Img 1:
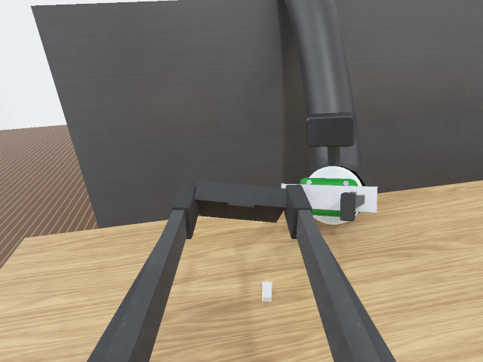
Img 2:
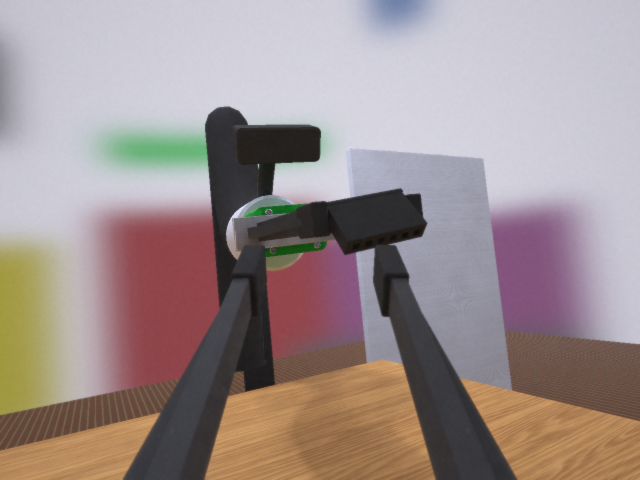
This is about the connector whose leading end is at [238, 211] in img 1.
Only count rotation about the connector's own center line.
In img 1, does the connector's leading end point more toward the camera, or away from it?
Away

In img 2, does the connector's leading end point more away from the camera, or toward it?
Toward

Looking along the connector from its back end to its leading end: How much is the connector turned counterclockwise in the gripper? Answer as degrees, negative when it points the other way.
-4.1

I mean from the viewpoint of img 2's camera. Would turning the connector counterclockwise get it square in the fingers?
No
